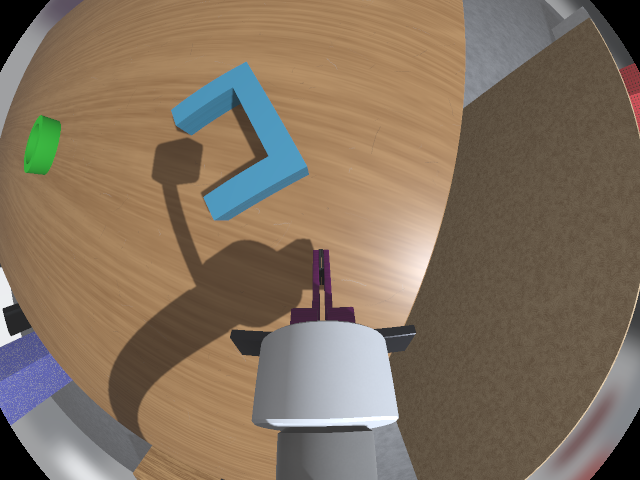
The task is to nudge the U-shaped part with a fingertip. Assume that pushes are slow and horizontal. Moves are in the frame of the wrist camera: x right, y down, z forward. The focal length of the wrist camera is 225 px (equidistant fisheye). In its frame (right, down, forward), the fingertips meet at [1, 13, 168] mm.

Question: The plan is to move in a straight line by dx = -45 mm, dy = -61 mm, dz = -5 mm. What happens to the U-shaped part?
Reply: It slides along with almost no turn.

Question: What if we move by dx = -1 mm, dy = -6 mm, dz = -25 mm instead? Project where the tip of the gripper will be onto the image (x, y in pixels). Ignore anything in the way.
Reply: [320, 250]

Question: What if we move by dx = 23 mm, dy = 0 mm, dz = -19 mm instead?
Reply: [355, 259]
